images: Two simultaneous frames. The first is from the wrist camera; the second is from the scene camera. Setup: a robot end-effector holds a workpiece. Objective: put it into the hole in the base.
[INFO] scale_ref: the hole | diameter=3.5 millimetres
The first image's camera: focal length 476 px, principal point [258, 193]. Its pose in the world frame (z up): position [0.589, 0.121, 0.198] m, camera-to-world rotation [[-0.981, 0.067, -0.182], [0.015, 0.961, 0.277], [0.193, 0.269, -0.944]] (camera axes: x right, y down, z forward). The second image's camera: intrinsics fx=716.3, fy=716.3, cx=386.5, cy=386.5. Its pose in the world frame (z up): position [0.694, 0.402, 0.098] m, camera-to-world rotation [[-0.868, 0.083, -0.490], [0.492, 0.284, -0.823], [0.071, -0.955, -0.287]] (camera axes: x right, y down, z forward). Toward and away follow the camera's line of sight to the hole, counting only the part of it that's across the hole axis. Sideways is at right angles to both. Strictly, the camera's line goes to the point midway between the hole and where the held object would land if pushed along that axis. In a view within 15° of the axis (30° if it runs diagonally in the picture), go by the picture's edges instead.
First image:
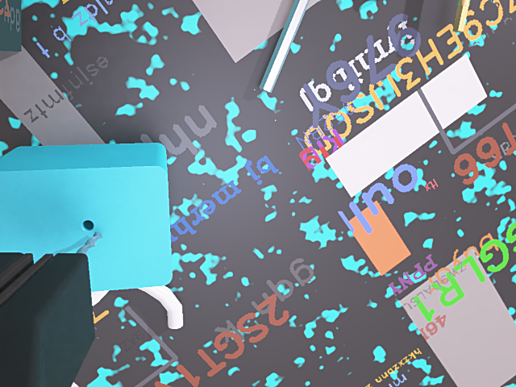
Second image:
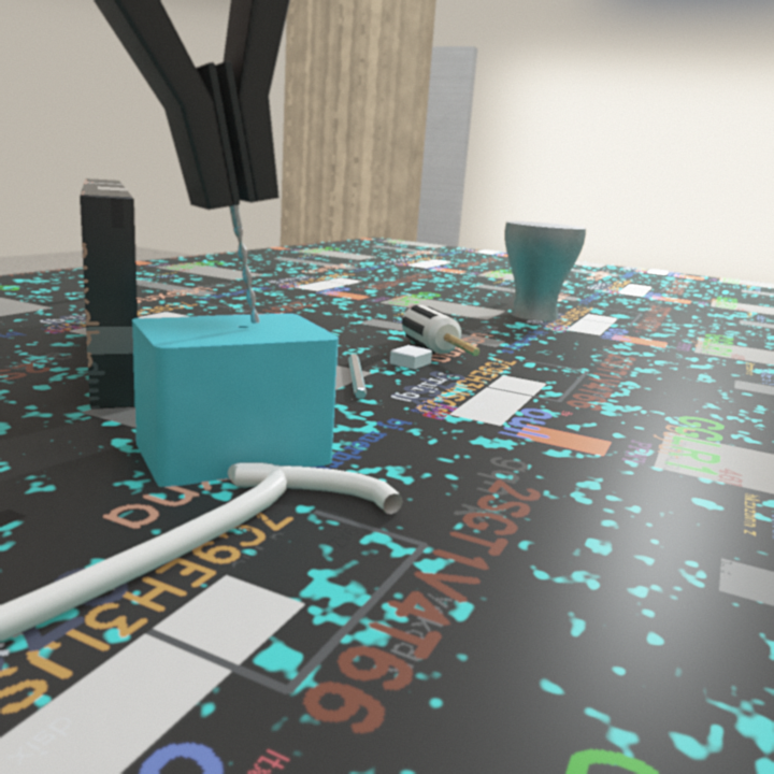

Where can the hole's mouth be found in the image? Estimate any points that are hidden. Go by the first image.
[87, 225]
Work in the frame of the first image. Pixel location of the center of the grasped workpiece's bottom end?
[99, 234]
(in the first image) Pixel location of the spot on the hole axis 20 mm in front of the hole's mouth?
[77, 249]
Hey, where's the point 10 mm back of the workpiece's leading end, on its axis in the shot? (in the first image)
[88, 246]
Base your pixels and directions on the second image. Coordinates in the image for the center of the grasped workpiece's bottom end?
[255, 322]
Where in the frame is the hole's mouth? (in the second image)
[242, 326]
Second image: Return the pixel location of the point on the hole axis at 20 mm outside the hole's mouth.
[243, 267]
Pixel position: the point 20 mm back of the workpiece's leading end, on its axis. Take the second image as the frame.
[244, 264]
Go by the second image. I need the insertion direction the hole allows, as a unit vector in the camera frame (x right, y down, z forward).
[-0.07, 0.96, 0.29]
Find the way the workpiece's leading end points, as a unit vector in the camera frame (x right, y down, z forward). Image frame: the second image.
[0.11, 0.92, 0.37]
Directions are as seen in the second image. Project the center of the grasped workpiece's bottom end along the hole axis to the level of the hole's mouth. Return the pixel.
[255, 328]
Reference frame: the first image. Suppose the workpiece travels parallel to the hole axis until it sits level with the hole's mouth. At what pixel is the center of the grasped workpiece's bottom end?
[99, 232]
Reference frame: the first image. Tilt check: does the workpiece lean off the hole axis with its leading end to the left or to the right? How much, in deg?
11° right
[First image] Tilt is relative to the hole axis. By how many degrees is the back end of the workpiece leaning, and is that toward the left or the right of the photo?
11°, toward the left.
